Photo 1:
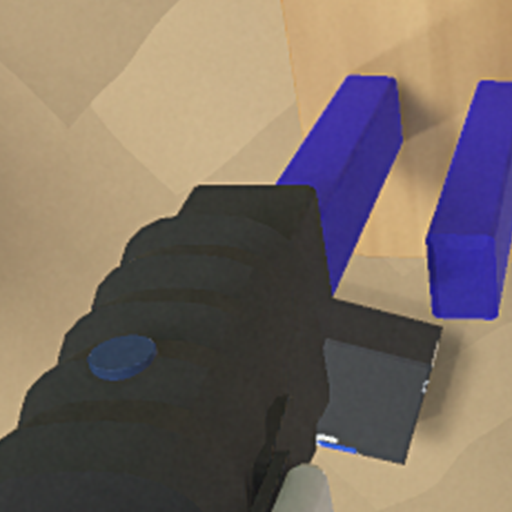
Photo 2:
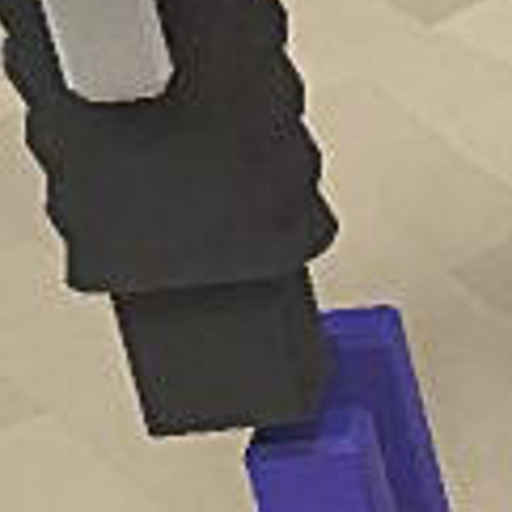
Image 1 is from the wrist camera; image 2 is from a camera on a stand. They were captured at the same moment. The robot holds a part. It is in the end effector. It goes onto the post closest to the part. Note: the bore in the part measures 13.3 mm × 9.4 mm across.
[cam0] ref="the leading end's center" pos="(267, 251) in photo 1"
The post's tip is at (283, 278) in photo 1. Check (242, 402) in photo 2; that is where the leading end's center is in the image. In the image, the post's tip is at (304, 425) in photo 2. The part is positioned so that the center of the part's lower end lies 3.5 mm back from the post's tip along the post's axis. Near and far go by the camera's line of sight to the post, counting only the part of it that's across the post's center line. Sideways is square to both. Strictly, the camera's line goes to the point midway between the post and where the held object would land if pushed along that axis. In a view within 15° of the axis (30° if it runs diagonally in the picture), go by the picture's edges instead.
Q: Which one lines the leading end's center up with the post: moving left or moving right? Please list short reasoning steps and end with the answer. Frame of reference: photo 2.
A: Leading end at (242, 402), post at (304, 425)
Gap along the axis ≈ 3.5 mm
Pushed straight on, it lands at (250, 431)
Its miss has a component of 53.4 px left
Scale that way ≈ 9.78 px/mm
Offset = 53.4 / 9.78 = 5.5 mm
Answer: right

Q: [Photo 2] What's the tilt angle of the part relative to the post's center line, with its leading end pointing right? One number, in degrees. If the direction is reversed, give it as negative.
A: -1

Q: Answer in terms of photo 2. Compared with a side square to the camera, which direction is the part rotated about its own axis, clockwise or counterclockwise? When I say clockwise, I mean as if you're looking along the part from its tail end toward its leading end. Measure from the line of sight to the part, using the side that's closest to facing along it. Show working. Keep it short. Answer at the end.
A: Across its leading end, its midline runs from (161, 411) to (323, 394)
Square to the camera, that would run from (159, 422) to (324, 383)
So it's rolled about 18° clockwise
Answer: clockwise

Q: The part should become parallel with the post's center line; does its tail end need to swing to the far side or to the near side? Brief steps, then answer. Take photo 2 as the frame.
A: Leading end at (242, 402)
30 mm back along its center line: (171, 134)
If it were straight, that would be at (168, 145)
The difference has a component of 11.1 px to the far side
At about 4.25 px/mm, that's 11.1 / 4.25 = 2.6 mm
Its tail end leans asin(2.6 / 30) = 5° that way, so its leading end points to the near side
Answer: near side
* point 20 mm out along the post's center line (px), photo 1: (228, 378)
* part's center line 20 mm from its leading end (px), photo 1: (224, 352)
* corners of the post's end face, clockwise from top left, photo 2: (261, 415), (357, 405), (347, 436), (250, 446)
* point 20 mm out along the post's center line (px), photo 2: (258, 258)
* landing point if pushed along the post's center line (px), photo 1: (275, 236)

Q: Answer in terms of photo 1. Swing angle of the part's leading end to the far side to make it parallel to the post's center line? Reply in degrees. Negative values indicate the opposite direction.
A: -3

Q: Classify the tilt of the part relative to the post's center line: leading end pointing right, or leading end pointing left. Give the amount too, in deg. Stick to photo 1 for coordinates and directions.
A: left, 4°

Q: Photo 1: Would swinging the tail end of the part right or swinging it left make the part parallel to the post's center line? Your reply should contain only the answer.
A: left

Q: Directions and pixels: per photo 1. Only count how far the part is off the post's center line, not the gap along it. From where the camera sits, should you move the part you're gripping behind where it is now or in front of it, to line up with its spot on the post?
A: Behind
